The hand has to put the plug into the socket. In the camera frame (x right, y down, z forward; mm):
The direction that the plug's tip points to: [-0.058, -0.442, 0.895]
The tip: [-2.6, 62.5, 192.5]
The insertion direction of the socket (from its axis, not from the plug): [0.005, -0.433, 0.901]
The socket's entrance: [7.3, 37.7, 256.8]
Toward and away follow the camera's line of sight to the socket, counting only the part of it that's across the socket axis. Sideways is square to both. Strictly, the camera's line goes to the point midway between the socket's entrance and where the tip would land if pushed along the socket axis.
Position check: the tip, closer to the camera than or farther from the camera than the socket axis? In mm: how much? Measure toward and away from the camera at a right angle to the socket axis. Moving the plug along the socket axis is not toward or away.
5.6 mm closer
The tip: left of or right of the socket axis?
left
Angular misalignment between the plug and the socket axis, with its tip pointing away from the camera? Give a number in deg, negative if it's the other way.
-0.7
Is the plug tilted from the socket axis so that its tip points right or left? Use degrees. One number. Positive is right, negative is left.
-3.6
